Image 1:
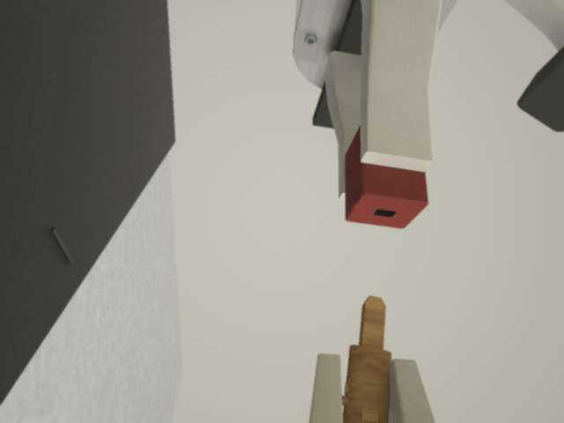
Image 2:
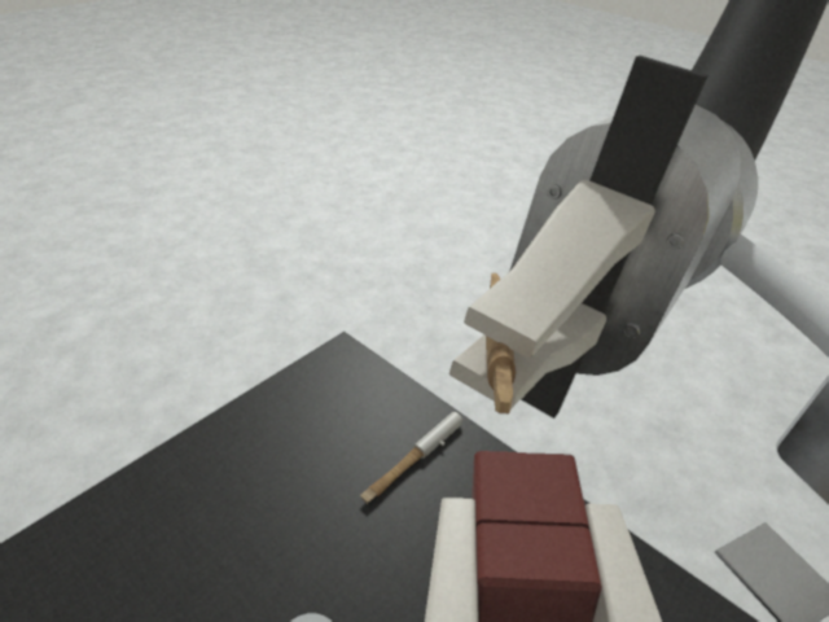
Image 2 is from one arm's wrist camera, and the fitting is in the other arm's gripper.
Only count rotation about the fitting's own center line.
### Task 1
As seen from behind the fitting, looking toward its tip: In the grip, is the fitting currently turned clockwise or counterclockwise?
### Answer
Clockwise

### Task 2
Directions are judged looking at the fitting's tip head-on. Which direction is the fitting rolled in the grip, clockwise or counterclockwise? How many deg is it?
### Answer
Counterclockwise, 9°

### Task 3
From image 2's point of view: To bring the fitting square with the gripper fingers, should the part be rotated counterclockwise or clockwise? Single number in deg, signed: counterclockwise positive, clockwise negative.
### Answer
-9
